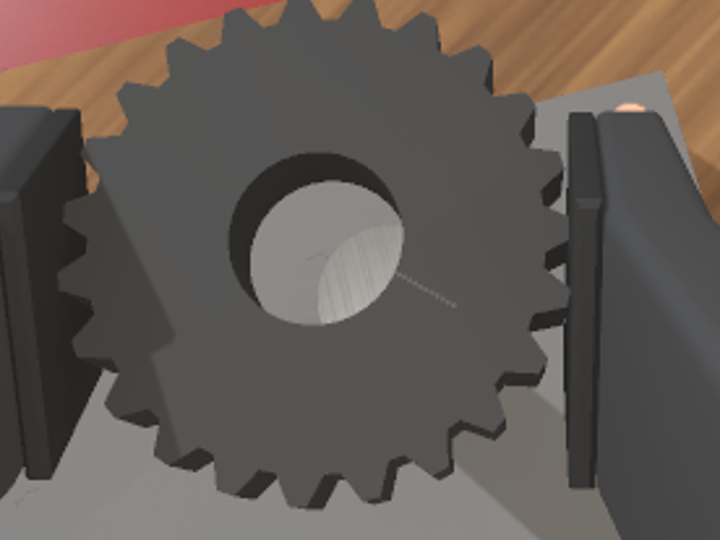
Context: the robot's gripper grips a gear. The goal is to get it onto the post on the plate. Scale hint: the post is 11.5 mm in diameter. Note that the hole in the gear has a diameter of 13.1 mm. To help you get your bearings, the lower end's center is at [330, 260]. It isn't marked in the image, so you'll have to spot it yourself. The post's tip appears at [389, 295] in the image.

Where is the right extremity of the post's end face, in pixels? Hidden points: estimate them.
[460, 295]
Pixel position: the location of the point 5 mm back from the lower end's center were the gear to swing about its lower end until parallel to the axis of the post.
[323, 249]
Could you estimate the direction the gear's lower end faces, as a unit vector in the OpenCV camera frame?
[0.03, 0.30, 0.95]
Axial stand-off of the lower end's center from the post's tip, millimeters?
Hard to tell when looking along the axis: about 0 to 11 mm. A side view would settle it.
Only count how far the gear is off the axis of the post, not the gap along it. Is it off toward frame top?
Yes
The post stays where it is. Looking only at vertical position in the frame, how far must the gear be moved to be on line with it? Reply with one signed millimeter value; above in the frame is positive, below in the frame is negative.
-2.9 mm
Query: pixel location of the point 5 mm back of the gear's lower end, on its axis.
[323, 249]
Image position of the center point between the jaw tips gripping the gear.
[328, 242]
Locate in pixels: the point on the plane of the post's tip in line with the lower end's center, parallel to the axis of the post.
[330, 260]
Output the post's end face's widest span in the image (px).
144
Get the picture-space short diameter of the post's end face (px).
140
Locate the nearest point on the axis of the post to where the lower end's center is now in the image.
[388, 295]
